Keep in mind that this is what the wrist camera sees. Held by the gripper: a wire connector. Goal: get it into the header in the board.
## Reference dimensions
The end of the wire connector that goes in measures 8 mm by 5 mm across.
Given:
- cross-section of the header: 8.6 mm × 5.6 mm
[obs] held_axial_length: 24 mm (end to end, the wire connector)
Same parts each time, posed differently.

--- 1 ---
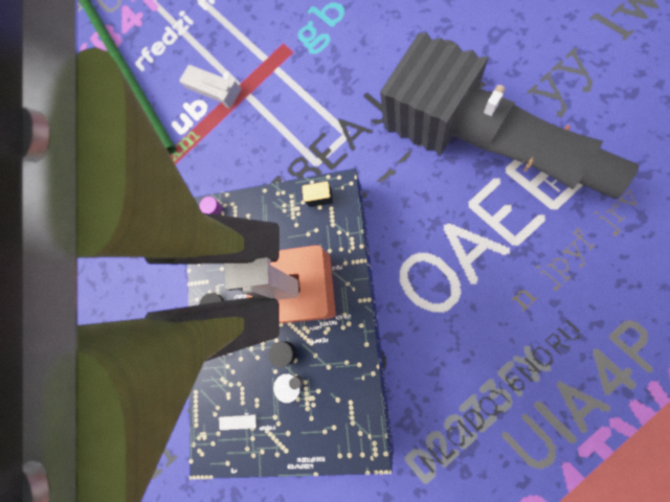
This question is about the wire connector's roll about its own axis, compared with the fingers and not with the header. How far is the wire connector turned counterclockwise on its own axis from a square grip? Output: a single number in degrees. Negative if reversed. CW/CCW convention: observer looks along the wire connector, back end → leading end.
+8
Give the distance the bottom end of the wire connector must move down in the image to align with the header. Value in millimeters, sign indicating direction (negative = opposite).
-1
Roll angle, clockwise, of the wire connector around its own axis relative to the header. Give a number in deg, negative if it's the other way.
0
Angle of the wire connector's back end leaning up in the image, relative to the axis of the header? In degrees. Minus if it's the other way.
+2
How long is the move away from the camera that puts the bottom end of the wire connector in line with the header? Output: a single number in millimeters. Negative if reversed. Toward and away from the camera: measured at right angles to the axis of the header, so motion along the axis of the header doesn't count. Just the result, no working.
+1
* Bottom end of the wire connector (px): (284, 290)
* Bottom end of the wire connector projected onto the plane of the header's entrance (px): (284, 290)
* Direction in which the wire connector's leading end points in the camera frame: [0.20, 0.24, 0.95]

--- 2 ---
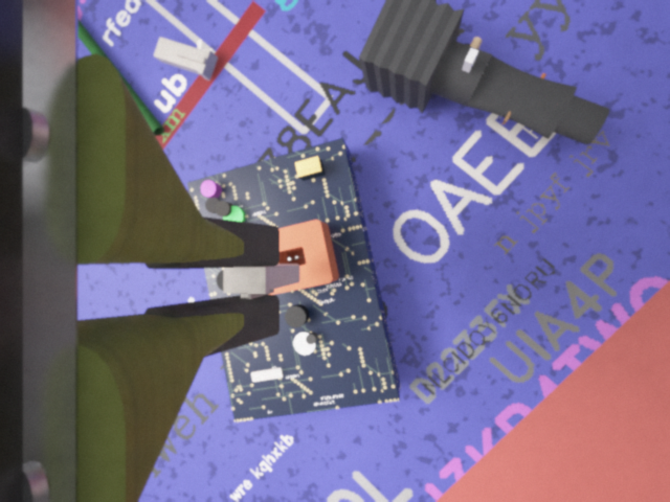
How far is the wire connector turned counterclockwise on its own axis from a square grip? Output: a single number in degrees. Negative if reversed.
0
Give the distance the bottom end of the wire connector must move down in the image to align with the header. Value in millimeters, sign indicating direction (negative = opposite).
-4
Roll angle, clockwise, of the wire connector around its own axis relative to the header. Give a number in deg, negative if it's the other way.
+12
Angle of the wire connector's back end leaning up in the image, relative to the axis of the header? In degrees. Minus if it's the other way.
0
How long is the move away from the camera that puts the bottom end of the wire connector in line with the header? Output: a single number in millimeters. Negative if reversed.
+2
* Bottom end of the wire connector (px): (286, 273)
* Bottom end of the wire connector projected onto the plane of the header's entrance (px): (298, 271)
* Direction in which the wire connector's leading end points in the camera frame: [0.23, -0.02, 0.97]

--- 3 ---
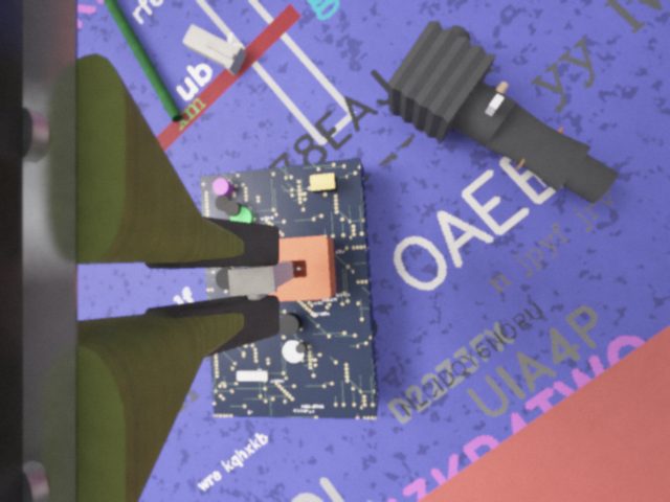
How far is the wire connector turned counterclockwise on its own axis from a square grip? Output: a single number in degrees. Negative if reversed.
+4
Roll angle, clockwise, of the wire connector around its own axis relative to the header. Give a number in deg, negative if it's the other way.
-1
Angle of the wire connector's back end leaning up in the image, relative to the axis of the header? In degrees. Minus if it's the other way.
-4
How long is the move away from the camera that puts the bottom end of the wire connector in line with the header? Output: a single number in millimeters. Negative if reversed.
0
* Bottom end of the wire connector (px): (278, 271)
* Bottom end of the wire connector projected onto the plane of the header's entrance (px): (293, 269)
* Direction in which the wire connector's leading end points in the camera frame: [0.08, -0.05, 1.00]

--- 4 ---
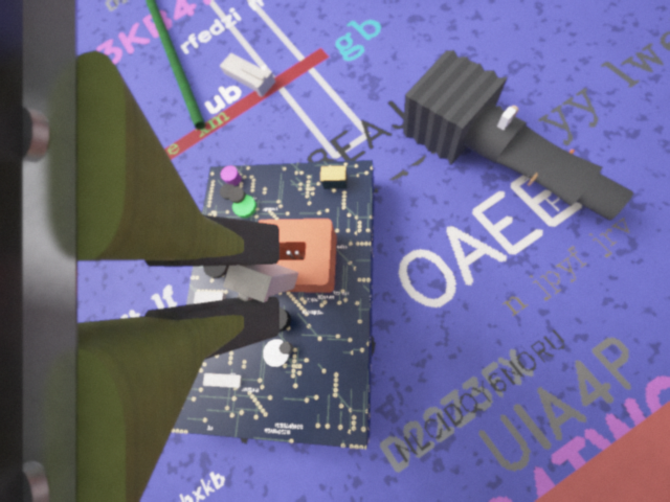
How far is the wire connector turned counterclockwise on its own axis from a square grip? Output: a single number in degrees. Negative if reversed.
-19
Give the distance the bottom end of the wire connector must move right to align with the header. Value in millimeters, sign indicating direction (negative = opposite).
+1
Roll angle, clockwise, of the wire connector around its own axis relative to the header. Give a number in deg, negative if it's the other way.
+19
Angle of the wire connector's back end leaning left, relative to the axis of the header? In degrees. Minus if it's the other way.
+2
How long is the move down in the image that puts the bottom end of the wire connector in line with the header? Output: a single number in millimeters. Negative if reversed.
-8
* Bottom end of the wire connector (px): (283, 275)
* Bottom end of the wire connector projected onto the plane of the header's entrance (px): (285, 278)
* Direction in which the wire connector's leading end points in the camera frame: [0.17, 0.00, 0.98]
